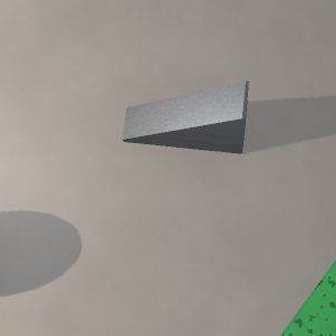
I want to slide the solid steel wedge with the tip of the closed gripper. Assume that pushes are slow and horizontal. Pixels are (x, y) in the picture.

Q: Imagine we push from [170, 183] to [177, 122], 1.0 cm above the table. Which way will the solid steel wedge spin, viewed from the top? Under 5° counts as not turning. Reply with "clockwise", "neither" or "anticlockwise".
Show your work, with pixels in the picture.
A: In the picture, it goes mostly up.
The center of mass is at [200, 121]. Projected to the push's height, it's at [201, 125].
The push's line passes left of the center of mass.
Pushing up, left of the center of mass, turns it clockwise.
Answer: clockwise
